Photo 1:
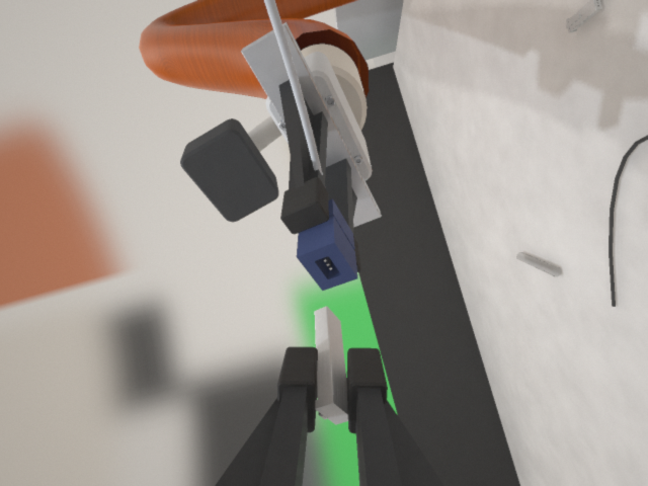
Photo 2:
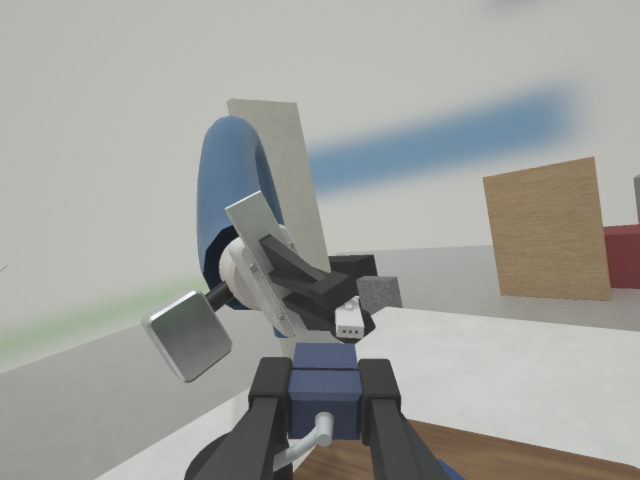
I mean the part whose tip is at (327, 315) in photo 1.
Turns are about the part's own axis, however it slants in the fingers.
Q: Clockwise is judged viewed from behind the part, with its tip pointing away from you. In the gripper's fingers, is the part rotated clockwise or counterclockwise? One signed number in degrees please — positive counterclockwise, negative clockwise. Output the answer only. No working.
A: +29

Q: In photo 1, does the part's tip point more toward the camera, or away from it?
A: Away
